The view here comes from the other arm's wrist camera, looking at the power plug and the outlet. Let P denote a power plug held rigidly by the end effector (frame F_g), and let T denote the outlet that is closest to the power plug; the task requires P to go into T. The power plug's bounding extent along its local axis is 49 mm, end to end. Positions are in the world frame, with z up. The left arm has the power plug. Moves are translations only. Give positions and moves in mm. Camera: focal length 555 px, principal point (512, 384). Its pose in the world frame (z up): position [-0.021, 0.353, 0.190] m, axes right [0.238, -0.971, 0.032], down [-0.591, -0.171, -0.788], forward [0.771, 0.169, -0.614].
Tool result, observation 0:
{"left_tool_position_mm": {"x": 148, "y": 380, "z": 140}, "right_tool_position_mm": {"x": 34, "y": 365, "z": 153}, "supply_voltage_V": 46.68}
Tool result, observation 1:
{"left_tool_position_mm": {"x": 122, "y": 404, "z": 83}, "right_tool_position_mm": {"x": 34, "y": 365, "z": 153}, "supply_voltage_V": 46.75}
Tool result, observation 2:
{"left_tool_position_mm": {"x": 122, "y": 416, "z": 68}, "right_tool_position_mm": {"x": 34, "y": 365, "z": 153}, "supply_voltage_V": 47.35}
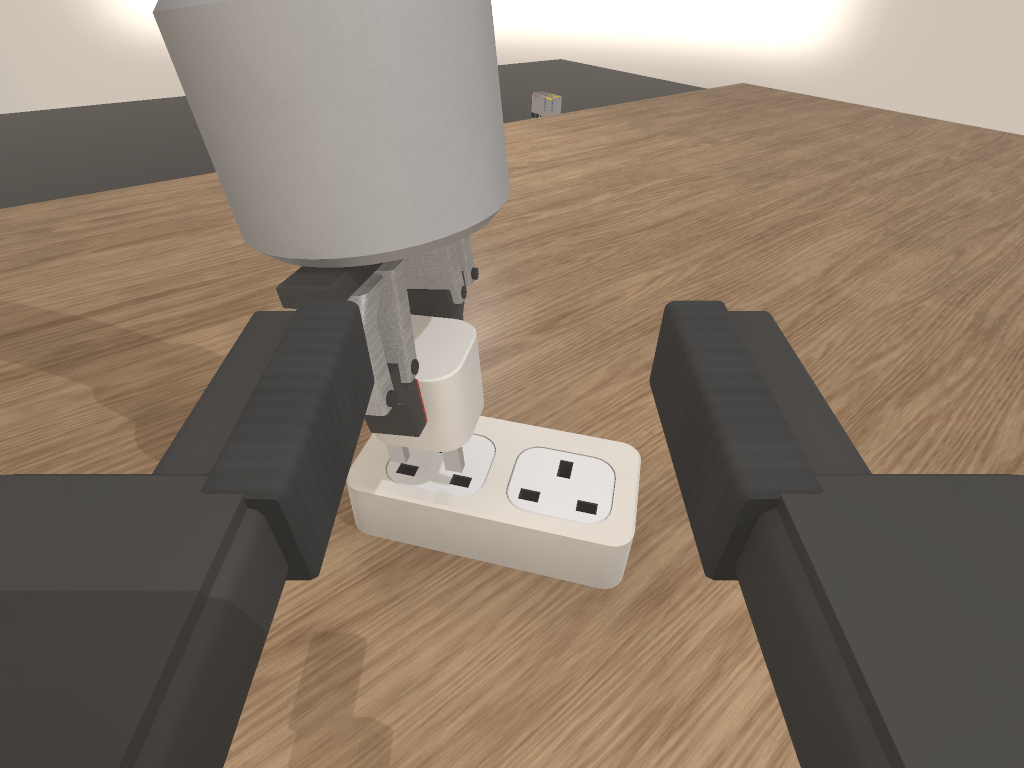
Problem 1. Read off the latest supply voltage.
47.35 V
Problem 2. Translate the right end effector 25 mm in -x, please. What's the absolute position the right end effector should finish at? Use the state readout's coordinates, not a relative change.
{"x": 9, "y": 365, "z": 153}
